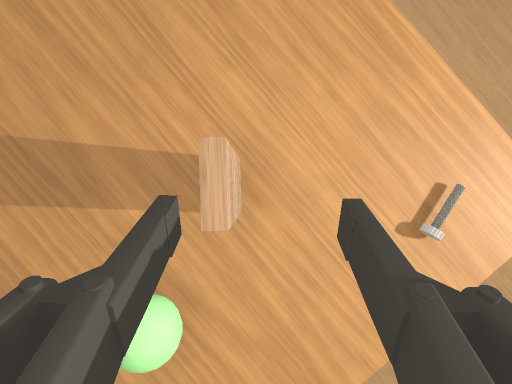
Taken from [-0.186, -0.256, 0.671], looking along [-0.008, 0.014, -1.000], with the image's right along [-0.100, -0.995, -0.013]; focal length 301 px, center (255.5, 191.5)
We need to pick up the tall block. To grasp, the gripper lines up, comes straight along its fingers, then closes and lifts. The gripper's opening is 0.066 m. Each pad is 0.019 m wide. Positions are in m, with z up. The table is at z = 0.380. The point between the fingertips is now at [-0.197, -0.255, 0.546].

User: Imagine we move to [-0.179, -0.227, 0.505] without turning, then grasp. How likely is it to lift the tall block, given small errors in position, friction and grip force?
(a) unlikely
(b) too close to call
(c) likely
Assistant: c

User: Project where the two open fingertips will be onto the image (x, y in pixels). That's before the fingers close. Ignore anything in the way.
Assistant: [147, 180] and [267, 182]

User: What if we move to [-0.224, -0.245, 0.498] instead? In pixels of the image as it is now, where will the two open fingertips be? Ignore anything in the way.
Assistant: [190, 255] and [305, 257]

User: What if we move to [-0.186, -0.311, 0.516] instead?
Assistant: [302, 177] and [432, 179]

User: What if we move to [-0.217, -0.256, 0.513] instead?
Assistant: [202, 246] and [328, 249]

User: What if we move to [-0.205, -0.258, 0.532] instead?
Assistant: [197, 229] and [340, 232]

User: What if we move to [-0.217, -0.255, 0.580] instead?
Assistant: [157, 288] and [374, 293]

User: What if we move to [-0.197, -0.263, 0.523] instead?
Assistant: [209, 209] and [344, 212]

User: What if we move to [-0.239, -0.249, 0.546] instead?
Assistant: [175, 317] and [334, 321]
